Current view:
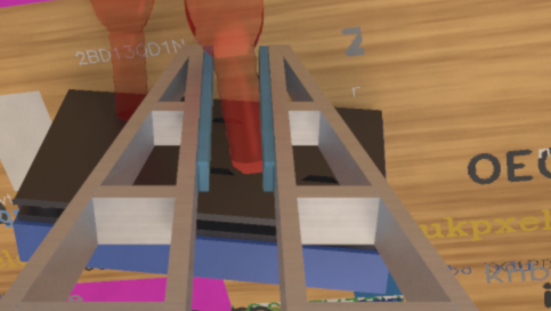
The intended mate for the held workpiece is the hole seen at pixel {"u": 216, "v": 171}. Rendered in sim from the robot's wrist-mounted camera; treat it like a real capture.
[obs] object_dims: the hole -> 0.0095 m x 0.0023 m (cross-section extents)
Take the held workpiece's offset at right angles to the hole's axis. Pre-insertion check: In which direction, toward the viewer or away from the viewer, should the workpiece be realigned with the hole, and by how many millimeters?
Away from the viewer, 11.8 mm

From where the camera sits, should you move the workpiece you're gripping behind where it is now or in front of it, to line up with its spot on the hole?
Behind

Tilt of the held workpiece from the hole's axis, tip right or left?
right

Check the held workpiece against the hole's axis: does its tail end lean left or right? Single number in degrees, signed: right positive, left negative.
-8

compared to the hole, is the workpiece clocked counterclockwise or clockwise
counterclockwise

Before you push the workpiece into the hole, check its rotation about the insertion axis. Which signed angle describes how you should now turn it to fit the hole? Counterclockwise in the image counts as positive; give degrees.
-7°
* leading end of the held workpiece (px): [253, 171]
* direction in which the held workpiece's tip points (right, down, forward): [0.15, 0.86, 0.50]
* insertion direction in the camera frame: [0.00, 0.85, 0.53]
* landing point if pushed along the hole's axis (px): [253, 204]
